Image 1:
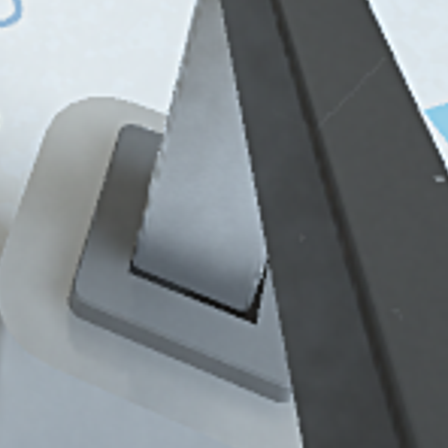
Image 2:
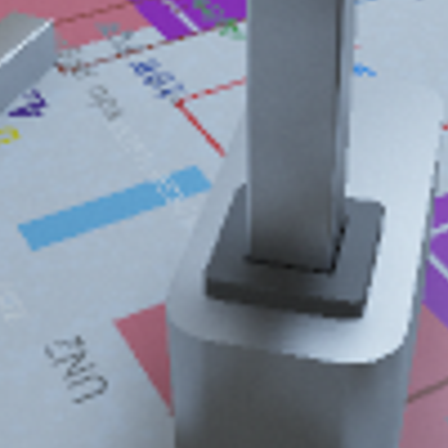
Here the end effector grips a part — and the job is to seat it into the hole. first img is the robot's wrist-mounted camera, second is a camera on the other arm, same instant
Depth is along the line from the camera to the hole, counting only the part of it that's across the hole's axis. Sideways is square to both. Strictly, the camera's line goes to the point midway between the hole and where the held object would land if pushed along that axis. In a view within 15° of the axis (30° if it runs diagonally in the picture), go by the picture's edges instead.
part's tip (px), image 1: [201, 238]
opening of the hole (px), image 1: [203, 243]
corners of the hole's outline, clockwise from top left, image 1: [156, 169], [277, 215], [256, 325], [127, 272]
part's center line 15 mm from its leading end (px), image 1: [220, 174]
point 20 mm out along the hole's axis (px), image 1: [231, 156]
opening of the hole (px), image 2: [297, 238]
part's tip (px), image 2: [296, 236]
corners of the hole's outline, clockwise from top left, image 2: [262, 204], [348, 216], [333, 275], [242, 261]
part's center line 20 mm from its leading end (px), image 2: [299, 147]
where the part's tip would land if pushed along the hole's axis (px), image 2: [296, 240]
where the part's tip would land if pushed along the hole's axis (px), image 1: [200, 241]
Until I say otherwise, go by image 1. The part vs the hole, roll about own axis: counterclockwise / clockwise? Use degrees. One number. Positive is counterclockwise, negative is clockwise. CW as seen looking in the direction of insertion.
-1
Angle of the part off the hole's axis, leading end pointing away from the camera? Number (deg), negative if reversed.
1
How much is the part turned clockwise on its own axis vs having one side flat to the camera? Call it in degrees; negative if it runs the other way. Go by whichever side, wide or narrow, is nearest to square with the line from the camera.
-2
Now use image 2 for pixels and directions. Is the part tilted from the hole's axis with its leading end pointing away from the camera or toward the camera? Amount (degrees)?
0°
